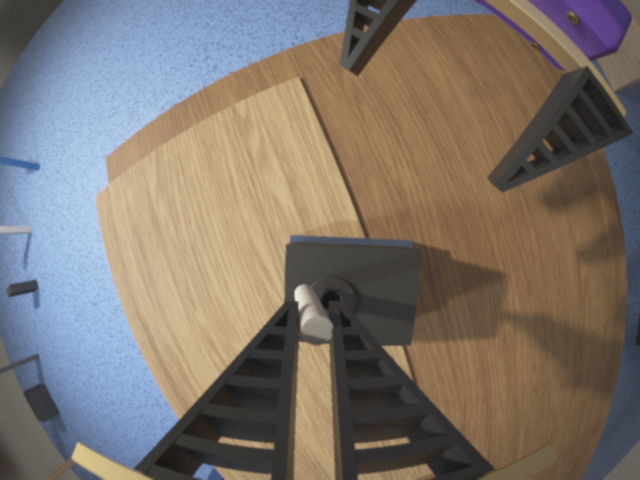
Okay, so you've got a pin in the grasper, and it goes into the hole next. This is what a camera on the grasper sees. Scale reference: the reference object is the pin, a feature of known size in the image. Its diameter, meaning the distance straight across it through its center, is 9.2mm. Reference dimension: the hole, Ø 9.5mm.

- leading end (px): (304, 293)
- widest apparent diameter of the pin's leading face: 19 px
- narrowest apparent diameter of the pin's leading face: 19 px
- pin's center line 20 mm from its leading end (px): (308, 304)
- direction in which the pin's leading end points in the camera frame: [-0.13, -0.01, 0.99]
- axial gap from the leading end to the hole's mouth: 5.7 mm
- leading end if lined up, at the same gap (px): (330, 304)
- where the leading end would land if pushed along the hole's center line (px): (306, 291)

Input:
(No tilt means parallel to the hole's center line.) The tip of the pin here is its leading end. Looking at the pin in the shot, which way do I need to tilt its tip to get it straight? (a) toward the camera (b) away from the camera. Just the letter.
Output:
a

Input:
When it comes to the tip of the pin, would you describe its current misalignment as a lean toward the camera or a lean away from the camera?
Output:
Away

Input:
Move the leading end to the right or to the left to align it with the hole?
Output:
right

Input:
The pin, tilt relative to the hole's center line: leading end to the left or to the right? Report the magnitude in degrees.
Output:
11.2° left

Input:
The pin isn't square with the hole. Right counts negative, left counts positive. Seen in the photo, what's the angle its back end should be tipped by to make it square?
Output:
11.2°
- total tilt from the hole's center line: 12.2°
